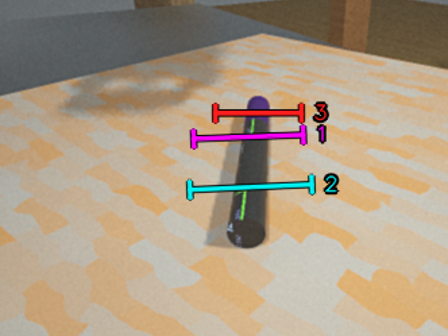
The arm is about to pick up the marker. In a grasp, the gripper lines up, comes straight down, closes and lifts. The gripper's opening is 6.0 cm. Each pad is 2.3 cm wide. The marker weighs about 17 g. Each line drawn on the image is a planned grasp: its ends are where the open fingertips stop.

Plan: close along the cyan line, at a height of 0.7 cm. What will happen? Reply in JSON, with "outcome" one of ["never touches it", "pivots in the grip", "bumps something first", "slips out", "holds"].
{"outcome": "holds"}
